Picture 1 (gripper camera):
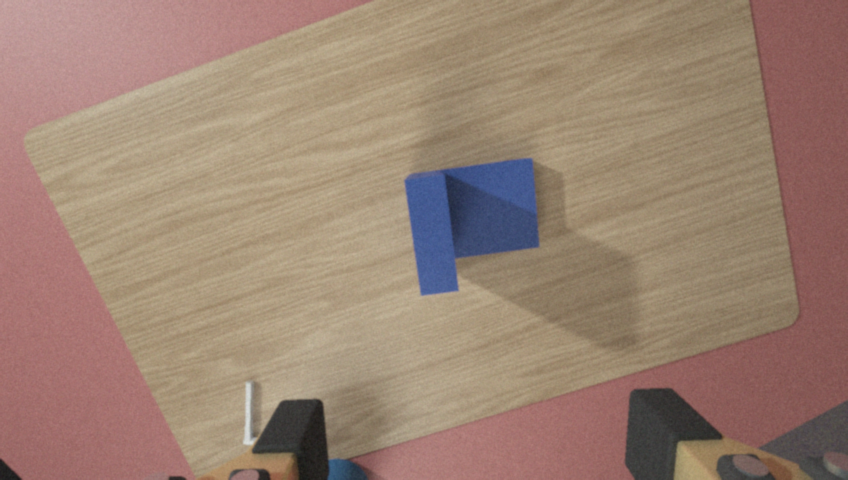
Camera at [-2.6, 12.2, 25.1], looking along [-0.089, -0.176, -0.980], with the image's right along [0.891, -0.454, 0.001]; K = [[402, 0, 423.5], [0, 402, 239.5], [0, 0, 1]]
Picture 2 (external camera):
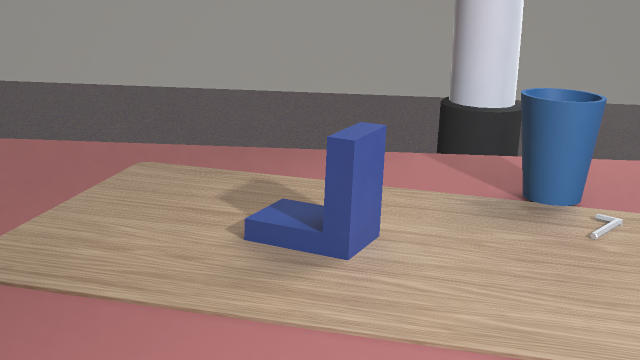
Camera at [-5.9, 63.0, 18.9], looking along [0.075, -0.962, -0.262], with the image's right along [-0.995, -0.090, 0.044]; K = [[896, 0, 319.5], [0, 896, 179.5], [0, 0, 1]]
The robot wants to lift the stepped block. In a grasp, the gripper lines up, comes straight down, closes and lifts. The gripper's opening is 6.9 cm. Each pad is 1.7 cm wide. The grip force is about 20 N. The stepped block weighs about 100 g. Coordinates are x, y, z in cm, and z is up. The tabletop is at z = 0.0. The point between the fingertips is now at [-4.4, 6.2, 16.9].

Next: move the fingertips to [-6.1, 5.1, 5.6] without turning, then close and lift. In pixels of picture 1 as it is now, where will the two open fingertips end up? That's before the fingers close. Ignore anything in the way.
[359, 318] and [493, 314]

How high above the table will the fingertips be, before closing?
5.6 cm

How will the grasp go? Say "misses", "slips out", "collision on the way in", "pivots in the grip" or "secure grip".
misses

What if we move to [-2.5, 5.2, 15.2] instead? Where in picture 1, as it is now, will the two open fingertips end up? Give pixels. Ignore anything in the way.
[419, 395] and [673, 387]

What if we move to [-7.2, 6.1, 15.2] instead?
[254, 437] and [502, 429]

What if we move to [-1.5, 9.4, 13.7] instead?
[383, 234] and [623, 226]
